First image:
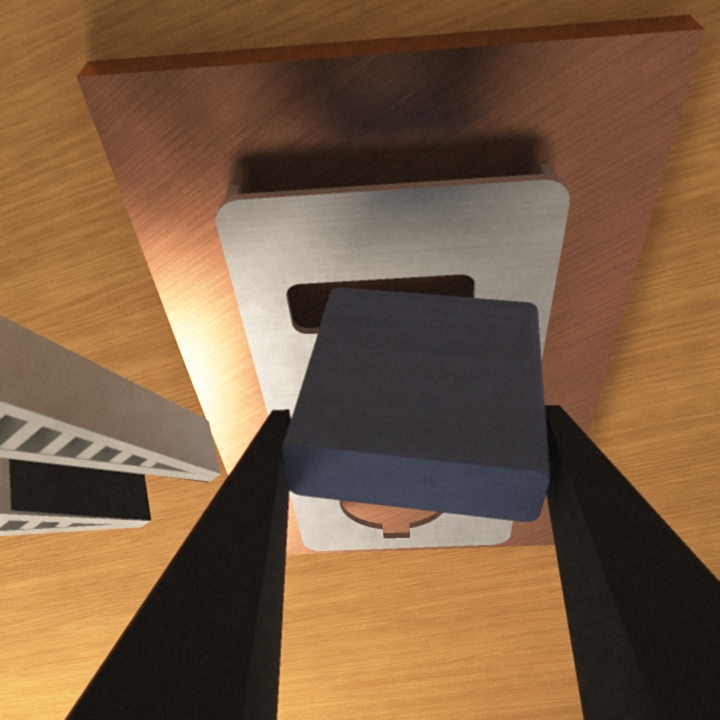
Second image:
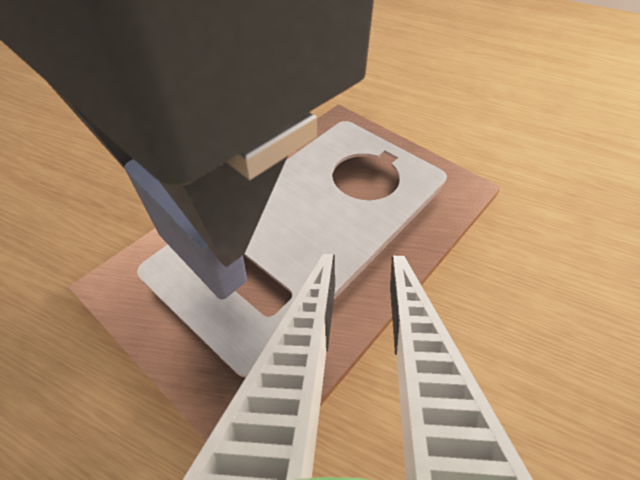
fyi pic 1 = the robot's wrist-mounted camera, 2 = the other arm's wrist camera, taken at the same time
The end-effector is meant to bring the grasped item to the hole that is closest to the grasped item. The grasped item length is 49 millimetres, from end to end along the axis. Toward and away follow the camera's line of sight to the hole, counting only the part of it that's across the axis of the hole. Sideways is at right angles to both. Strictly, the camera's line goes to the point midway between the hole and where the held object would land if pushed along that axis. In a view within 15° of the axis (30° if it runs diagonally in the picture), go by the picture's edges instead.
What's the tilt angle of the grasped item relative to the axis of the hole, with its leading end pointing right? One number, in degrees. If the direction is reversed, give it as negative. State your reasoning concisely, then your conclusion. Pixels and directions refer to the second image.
Leading end at [201, 255]
20 mm back along its center line: [193, 233]
If it were straight, that would be at [191, 228]
The difference has a component of 0.5 px right
At about 2.43 px/mm, that's 0.5 / 2.43 = 0.2 mm
Its rear end leans asin(0.2 / 20) = 1° that way, so its leading end points left
=> -1

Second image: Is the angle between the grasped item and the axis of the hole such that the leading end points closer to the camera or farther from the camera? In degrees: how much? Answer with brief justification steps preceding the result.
Leading end at [201, 255]
20 mm back along its center line: [193, 233]
If it were straight, that would be at [191, 228]
The difference has a component of 5.7 px closer to the camera
At about 1.75 px/mm, that's 5.7 / 1.75 = 3.3 mm
Its rear end leans asin(3.3 / 20) = 9° that way, so its leading end points farther from the camera
=> 9° farther

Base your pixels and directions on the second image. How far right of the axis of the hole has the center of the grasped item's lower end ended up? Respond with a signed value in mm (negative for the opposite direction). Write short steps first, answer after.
Leading end at [201, 255], hole at [246, 277]
Gap along the axis ≈ 22.1 mm
Pushed straight in, it lands at [210, 280]
Its miss has a component of 35.2 px left
Scale that way ≈ 2.0 px/mm
Offset = 35.2 / 2.0 = 17.6 mm
=> -17.6

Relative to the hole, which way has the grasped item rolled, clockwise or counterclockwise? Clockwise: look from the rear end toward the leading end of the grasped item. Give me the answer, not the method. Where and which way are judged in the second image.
Clockwise
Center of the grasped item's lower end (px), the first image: [430, 320]
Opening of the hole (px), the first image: [381, 305]
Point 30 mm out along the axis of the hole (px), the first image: [383, 384]
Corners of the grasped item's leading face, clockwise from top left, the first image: [329, 286], [540, 302], [529, 354], [332, 337]
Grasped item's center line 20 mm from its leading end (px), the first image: [423, 377]
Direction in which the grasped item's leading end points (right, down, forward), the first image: [0.15, -0.67, 0.73]
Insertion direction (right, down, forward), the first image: [0.00, -0.72, 0.70]
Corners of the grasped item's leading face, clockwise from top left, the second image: [155, 232], [183, 213], [249, 279], [221, 302]
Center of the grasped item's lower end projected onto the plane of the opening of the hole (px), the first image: [424, 264]

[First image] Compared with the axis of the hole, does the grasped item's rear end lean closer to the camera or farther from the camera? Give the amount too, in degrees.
4° closer

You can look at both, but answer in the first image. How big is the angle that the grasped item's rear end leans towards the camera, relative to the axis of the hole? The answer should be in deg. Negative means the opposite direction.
4

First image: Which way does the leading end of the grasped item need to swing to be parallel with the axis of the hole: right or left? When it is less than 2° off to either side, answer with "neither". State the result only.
Left

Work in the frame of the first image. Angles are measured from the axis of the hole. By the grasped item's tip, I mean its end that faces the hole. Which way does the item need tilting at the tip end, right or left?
Left
